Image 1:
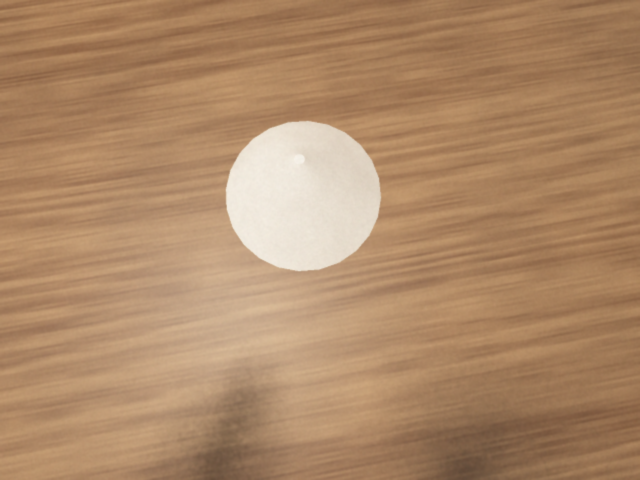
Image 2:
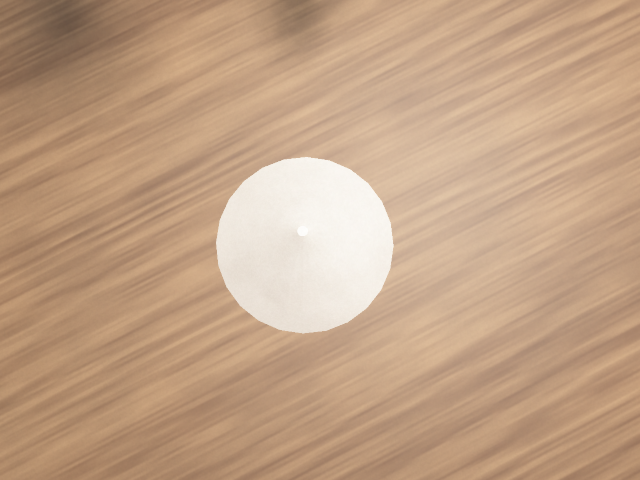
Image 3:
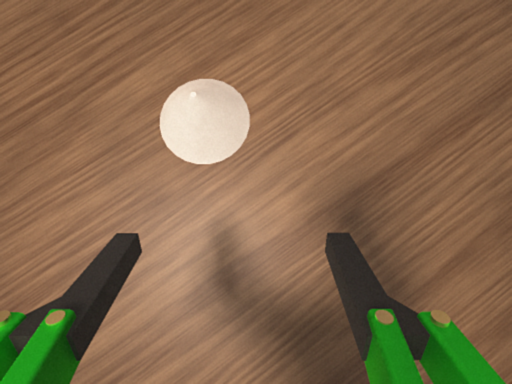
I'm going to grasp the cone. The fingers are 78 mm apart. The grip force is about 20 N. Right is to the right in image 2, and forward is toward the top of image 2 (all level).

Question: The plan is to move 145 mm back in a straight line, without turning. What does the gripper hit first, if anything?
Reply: Nothing
